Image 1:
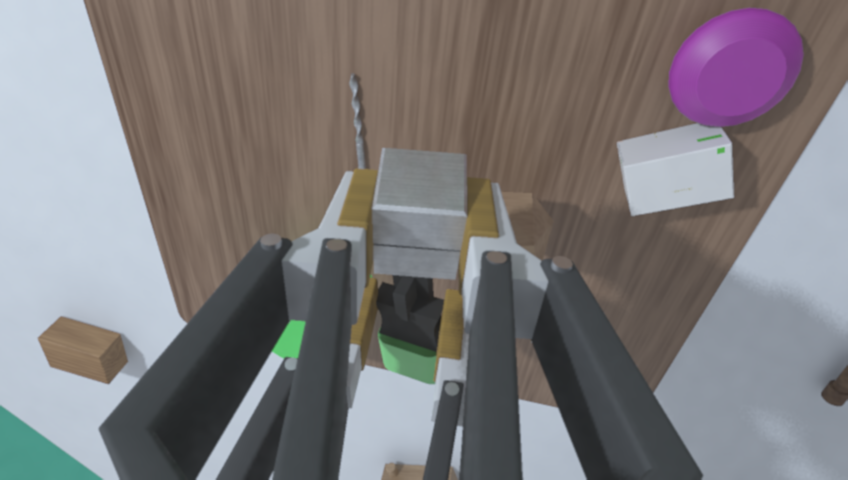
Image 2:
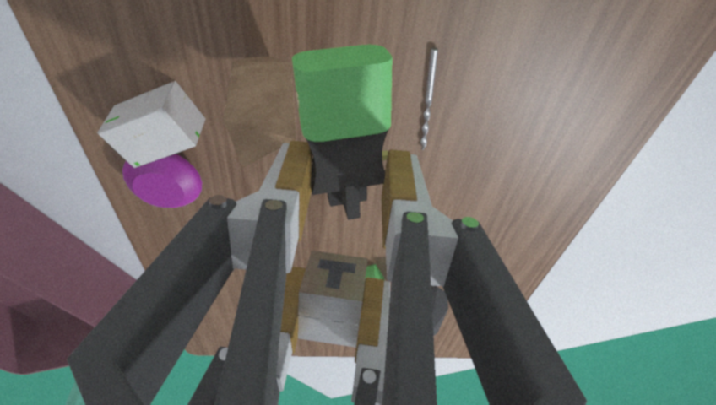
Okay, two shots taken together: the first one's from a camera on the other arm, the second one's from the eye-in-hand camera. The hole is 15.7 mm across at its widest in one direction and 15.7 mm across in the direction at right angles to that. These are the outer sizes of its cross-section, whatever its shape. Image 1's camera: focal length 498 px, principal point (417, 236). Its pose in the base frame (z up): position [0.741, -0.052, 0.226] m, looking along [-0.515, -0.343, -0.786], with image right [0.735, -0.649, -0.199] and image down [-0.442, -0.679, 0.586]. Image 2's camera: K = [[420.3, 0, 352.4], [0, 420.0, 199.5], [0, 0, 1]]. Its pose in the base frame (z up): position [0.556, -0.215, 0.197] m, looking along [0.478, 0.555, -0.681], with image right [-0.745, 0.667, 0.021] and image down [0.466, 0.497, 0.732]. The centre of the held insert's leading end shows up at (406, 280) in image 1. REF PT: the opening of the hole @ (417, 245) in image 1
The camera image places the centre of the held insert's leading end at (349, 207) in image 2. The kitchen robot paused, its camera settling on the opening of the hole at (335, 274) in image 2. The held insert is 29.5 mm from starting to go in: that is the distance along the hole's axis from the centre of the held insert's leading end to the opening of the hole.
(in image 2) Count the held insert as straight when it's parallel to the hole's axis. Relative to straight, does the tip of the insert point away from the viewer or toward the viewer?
away
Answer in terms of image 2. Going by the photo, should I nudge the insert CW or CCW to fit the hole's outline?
Nudge it 19° CW.
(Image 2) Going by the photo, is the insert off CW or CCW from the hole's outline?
It's off 19° CCW.
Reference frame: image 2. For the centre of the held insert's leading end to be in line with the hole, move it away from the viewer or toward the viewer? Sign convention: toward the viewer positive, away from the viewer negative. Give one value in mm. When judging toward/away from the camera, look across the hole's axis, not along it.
6.7
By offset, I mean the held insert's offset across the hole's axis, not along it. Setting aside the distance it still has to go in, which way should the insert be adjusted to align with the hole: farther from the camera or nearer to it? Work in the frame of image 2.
Nearer
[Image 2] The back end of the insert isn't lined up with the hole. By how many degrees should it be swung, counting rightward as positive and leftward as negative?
+7°
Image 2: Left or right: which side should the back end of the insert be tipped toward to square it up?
Right
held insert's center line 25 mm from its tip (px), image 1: (411, 319)
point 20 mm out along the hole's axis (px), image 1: (414, 281)
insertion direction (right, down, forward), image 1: [0.05, -0.65, -0.76]
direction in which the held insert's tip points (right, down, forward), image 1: [-0.06, -0.70, -0.71]
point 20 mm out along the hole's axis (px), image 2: (338, 236)
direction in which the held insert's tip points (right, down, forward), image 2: [0.04, 0.79, 0.62]
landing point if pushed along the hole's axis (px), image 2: (344, 263)
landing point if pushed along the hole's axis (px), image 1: (409, 228)
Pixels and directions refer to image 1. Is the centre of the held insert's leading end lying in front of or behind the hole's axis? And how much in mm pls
7.0 mm behind
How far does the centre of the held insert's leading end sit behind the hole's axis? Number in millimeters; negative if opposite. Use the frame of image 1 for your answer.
7.0
